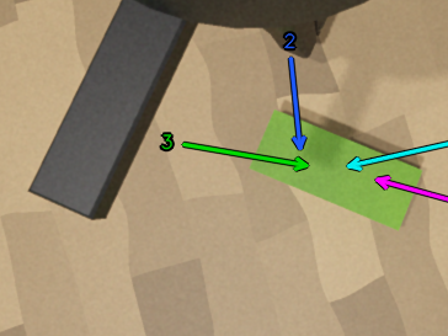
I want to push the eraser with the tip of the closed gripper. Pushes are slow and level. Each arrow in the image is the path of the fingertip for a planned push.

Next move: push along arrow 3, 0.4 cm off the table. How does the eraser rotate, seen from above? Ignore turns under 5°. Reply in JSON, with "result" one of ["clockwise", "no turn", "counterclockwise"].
{"result": "no turn"}
